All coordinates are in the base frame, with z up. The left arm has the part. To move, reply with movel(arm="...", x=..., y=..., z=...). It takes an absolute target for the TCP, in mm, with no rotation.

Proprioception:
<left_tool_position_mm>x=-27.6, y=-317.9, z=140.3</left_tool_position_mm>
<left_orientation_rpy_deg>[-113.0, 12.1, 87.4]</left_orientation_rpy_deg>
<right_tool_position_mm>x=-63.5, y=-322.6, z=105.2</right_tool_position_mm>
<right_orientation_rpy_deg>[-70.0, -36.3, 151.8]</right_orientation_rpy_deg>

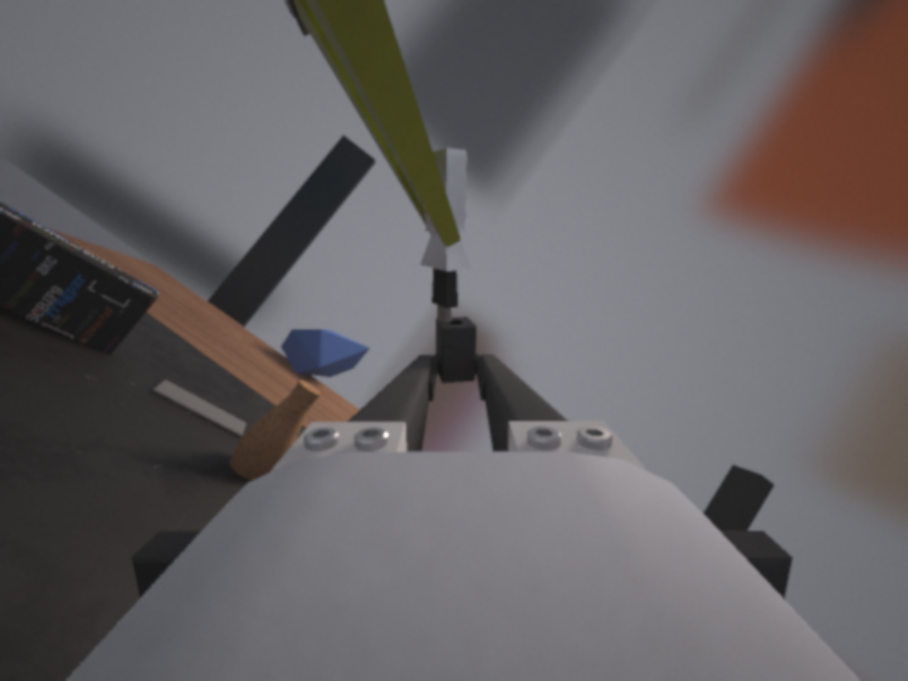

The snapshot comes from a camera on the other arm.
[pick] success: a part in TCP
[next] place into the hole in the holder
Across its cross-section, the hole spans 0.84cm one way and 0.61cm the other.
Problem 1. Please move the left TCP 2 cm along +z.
movel(arm="left", x=-27.6, y=-317.9, z=160.3)
